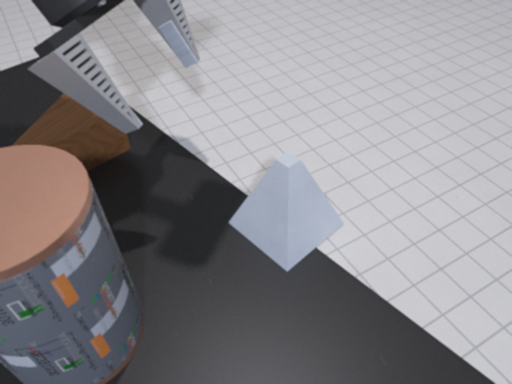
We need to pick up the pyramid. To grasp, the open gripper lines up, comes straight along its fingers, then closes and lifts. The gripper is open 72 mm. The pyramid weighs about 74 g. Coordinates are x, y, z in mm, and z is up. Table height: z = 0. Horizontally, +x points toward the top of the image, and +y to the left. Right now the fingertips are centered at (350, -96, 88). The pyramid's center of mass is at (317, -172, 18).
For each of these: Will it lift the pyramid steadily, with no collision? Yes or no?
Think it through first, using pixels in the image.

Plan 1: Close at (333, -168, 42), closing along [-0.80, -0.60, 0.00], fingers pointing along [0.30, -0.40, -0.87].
Open fingertips: (249, 138) and (317, 194)
Their height above the table: 42 mm
Way in: clear.
The fingers overlap it by 22 mm from their tips.
Width at the pads: 27 mm
Once gripped, the pads press on it about 25° from head-on.
Weight: about 74 g
Center of mass: (286, 205)
The pads can hold that.
Answer: Yes
